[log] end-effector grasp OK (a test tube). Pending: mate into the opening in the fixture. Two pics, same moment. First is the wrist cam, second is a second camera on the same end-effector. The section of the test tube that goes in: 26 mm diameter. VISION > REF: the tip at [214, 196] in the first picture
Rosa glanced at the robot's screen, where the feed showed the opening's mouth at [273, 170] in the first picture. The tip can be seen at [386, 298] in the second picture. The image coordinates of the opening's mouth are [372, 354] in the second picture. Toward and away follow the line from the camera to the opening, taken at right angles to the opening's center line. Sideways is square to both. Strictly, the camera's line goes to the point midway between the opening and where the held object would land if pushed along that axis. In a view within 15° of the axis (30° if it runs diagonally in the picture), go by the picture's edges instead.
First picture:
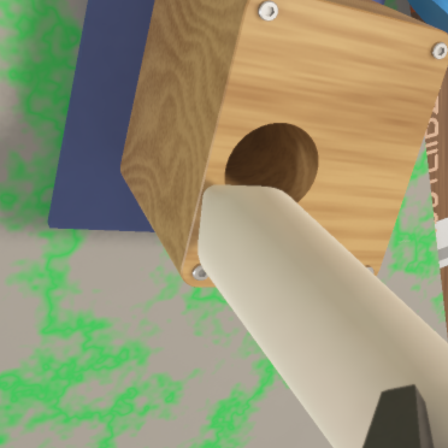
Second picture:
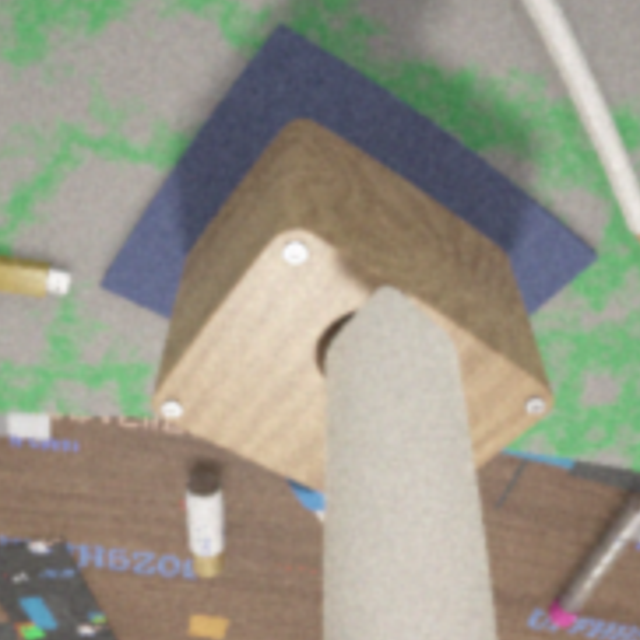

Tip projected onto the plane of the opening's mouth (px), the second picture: [386, 295]
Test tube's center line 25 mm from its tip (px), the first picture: [254, 240]

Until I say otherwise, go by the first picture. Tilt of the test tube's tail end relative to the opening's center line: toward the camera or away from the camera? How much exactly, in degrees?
1° away

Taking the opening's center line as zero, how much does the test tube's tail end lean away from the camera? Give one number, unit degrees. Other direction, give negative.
1
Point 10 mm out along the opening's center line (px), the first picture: [288, 185]

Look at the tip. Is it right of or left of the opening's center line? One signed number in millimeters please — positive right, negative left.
-15.8

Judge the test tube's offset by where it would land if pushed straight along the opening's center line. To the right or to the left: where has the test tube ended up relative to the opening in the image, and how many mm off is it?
To the left, 15.8 mm

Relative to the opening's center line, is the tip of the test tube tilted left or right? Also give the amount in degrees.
2° left
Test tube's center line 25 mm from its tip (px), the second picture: [392, 369]
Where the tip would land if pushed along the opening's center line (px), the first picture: [212, 193]
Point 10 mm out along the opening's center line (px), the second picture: [374, 380]
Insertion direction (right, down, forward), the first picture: [-0.50, -0.40, 0.77]
